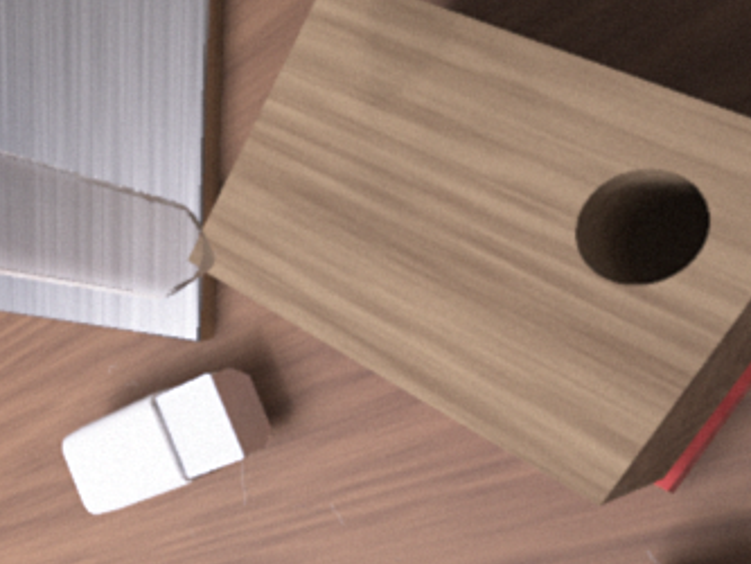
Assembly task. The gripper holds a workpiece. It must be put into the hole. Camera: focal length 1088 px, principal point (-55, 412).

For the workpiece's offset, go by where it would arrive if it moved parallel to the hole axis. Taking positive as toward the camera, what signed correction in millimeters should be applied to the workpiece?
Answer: +41.9 mm
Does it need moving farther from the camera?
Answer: No.
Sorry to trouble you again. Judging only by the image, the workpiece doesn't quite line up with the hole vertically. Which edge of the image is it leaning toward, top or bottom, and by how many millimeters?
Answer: Bottom, 13.3 mm
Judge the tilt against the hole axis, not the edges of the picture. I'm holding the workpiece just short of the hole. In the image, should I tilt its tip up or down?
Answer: Up
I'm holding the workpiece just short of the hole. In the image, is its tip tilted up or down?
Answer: Down
